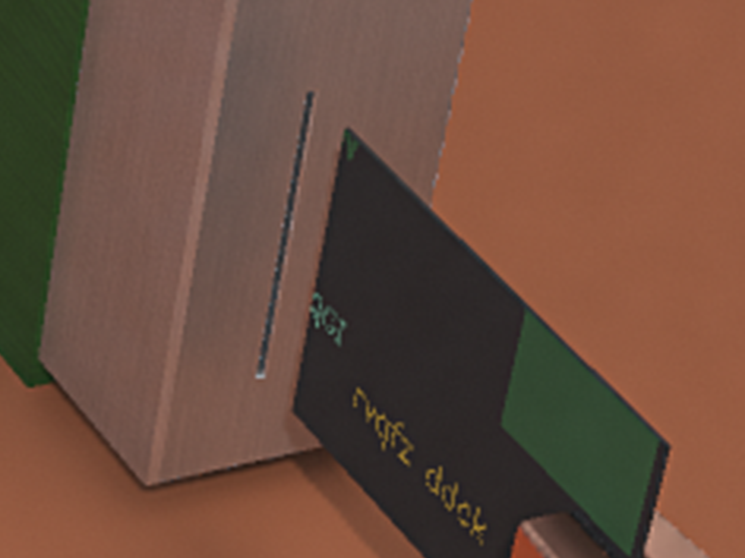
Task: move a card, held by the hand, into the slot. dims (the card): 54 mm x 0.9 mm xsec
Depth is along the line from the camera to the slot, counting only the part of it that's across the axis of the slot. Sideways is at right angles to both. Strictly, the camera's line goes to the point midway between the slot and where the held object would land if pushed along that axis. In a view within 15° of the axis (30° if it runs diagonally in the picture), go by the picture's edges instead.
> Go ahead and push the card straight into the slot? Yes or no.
Yes. It's lined up and straight, so guide it straight in.

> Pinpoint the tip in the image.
(319, 272)

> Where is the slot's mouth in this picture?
(286, 238)

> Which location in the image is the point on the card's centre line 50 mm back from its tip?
(492, 453)

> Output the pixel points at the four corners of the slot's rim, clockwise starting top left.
(307, 99), (314, 98), (265, 370), (258, 371)

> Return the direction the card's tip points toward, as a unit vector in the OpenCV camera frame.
[-0.38, -0.54, 0.75]

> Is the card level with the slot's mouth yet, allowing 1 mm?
no

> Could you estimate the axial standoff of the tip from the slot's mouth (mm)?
10.2 mm

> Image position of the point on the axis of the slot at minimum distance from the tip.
(319, 272)

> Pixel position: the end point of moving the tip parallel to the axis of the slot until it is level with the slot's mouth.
(286, 237)

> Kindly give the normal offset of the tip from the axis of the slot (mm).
0.1 mm
